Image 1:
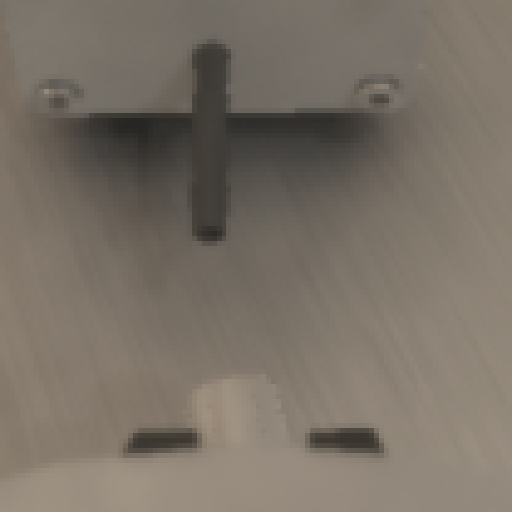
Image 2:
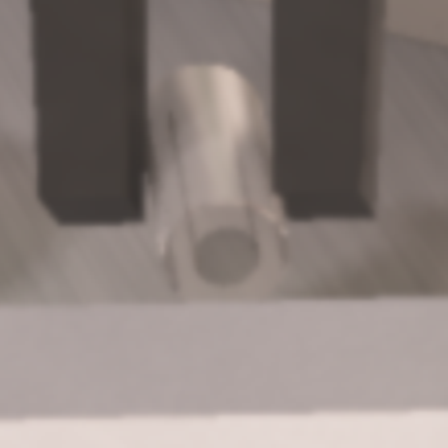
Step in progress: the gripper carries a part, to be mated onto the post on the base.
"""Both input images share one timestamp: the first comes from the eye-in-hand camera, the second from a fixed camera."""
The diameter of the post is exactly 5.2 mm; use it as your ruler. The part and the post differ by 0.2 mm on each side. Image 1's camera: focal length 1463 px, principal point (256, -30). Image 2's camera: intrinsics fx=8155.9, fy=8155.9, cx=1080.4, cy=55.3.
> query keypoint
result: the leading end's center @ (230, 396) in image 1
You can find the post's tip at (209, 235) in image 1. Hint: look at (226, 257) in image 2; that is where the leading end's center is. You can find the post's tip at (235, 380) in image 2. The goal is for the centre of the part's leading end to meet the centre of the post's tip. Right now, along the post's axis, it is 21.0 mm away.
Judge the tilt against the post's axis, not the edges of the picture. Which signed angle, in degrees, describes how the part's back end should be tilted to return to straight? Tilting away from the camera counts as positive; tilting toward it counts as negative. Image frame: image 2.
-3°

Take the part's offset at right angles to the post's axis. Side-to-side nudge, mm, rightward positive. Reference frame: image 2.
3 mm

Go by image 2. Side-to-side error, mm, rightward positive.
-3 mm

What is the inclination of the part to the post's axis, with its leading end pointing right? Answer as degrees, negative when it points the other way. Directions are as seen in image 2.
10

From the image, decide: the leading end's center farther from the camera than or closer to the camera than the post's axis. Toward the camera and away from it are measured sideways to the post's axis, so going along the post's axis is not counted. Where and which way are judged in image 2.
farther
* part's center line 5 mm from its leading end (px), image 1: (238, 437)
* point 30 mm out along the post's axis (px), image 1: (206, 472)
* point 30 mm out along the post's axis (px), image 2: (267, 200)
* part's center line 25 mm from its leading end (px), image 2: (200, 119)
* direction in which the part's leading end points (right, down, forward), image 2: [0.18, 0.45, -0.87]
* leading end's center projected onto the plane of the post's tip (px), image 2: (203, 384)
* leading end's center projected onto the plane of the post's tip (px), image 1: (230, 236)

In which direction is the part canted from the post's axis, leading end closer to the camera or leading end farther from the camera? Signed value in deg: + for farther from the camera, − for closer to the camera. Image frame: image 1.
0
